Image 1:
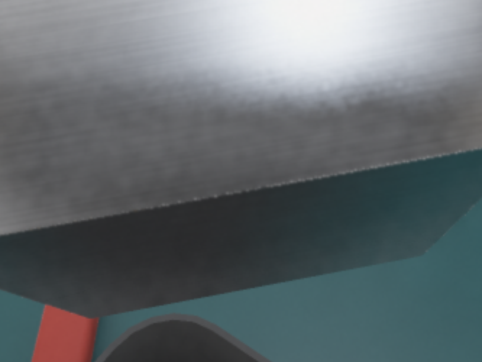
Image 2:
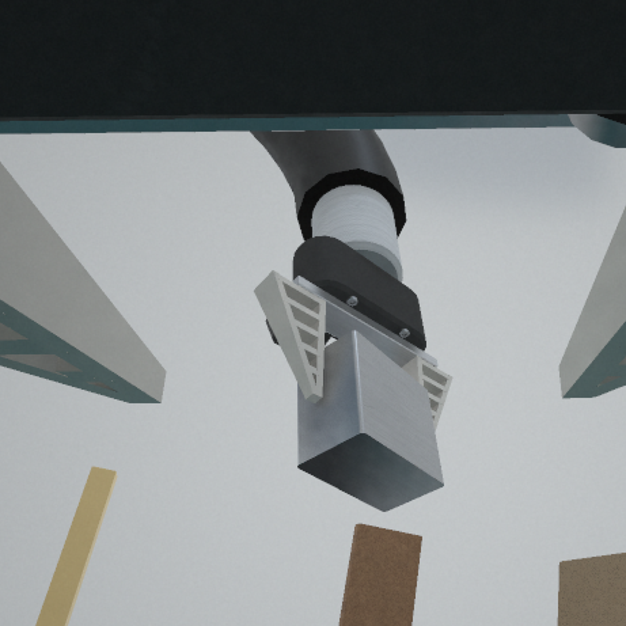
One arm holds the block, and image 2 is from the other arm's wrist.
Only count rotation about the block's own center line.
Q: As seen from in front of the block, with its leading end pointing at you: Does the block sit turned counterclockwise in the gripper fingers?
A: no
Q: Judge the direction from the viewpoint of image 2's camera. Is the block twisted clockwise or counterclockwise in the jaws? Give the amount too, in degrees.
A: clockwise, 10 degrees
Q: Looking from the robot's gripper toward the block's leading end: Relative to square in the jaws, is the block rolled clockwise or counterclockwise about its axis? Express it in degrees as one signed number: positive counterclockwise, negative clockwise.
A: 10
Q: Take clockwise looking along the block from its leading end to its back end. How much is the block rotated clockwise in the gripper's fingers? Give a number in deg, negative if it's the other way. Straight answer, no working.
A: 10
